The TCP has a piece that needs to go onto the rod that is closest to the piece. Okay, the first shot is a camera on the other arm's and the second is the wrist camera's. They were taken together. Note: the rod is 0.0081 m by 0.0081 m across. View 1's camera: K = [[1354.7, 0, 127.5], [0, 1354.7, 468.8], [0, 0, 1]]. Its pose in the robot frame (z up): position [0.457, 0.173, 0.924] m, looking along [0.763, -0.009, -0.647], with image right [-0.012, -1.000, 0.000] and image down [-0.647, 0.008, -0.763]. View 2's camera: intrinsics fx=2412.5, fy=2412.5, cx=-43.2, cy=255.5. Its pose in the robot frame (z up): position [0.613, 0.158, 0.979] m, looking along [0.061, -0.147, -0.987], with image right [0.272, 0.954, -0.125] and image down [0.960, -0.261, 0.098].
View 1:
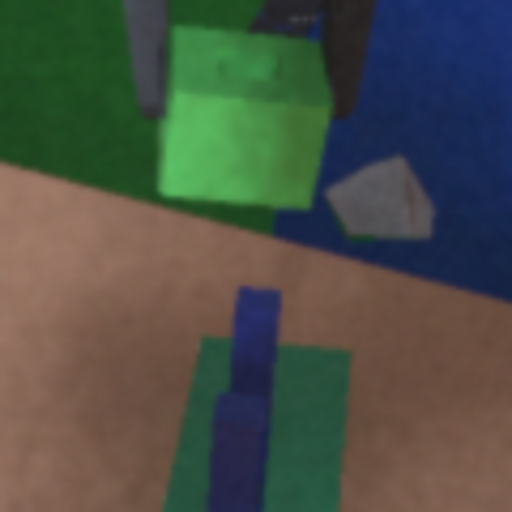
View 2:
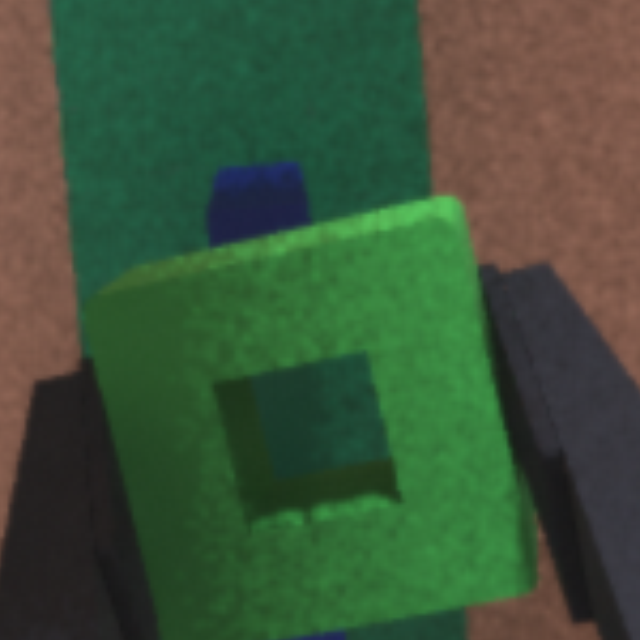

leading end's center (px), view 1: [232, 166]
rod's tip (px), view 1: [239, 408]
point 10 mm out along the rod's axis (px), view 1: [242, 358]
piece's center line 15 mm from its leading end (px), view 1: [248, 69]
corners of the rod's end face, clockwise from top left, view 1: [217, 391], [266, 396], [261, 426], [211, 421]
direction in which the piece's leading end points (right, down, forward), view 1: [-0.10, 0.75, 0.66]
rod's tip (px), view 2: [261, 258]
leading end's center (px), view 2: [327, 397]
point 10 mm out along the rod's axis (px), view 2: [261, 271]
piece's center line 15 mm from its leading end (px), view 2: [307, 441]
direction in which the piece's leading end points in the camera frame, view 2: [0.22, -0.10, 0.97]
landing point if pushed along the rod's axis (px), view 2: [314, 317]
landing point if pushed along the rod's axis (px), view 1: [220, 388]
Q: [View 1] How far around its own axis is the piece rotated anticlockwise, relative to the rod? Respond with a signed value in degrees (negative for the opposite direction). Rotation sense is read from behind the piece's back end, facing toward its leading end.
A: 9
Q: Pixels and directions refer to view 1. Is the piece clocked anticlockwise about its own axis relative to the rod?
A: yes
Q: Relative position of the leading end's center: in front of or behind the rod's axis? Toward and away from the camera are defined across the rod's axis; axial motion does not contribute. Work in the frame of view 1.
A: behind
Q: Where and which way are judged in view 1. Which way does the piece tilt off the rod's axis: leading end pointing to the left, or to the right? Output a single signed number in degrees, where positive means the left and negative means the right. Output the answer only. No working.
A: 6
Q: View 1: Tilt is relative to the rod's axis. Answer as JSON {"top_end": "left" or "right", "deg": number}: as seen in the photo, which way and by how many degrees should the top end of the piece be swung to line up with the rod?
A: {"top_end": "left", "deg": 6}
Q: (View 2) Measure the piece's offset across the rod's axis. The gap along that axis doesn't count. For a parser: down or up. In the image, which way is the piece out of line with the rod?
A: down
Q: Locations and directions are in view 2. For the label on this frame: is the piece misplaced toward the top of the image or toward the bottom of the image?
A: Bottom
